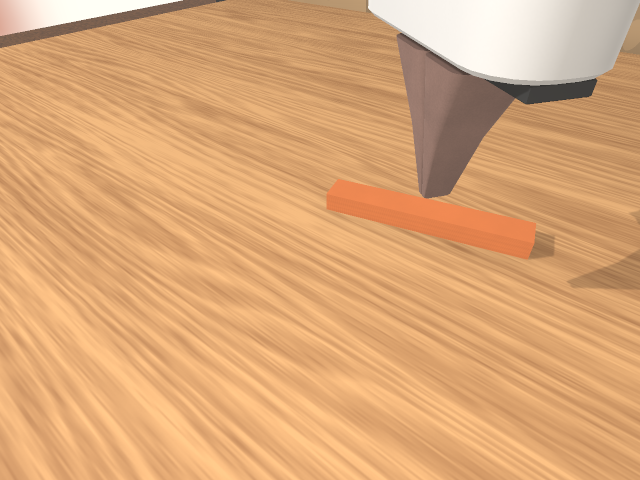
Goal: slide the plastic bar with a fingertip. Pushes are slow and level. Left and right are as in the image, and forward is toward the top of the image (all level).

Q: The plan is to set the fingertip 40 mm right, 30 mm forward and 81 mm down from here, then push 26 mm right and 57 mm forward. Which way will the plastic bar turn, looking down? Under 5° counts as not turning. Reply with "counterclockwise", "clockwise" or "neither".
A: counterclockwise
